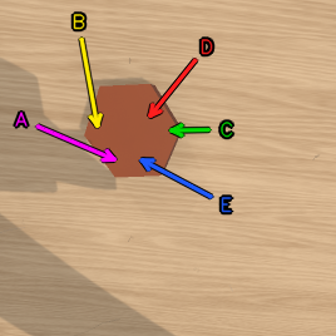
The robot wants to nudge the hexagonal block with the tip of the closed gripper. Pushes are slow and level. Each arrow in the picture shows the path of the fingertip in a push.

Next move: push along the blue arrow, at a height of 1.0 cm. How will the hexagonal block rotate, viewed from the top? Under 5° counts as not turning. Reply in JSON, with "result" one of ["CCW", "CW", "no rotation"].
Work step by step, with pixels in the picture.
The push goes from [210, 196] to [142, 160].
In the picture, it goes mostly left.
The center of mass is at [134, 132].
The push's line passes below the center of mass.
Pushing left, below the center of mass, turns it clockwise.
Answer: {"result": "CW"}
